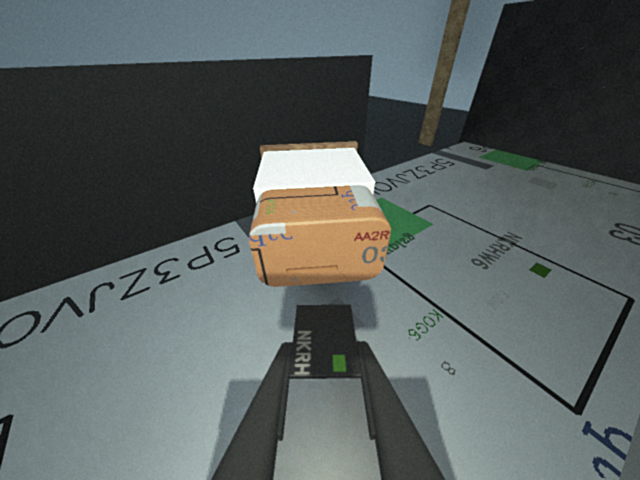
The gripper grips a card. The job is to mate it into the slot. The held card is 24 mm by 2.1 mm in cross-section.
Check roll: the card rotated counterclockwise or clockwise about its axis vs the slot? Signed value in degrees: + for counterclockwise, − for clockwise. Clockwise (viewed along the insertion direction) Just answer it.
0
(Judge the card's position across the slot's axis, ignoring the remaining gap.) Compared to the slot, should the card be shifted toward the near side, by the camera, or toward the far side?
Toward the near side, 4.5 mm.
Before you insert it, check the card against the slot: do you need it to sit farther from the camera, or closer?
Closer
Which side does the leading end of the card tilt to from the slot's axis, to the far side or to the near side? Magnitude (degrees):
Far side, 9 degrees
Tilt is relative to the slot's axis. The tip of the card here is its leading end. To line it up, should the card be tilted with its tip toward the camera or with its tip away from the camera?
Tilt it 9° with its tip toward the camera.
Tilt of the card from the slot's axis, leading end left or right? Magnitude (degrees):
Right, 4 degrees
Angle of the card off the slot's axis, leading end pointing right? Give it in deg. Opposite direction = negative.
4
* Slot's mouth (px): [311, 269]
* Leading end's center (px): [323, 306]
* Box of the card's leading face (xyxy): [296, 303, 350, 308]
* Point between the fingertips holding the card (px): [324, 344]
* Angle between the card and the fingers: 0 degrees
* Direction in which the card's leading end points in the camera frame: [0.00, -0.50, 0.87]
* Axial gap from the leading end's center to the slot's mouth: 19.0 mm
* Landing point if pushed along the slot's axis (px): [320, 274]
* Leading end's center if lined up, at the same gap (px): [314, 300]
